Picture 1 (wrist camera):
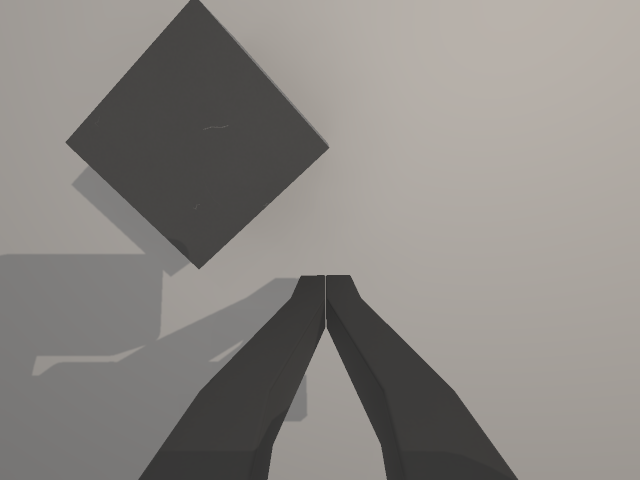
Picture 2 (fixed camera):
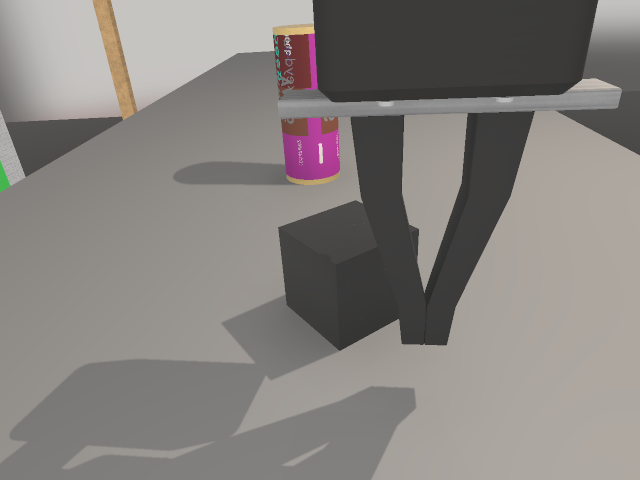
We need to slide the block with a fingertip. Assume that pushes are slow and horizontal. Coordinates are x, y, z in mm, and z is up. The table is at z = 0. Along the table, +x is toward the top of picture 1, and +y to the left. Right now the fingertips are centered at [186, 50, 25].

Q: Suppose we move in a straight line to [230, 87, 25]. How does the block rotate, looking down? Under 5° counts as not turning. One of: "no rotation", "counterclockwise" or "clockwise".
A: clockwise
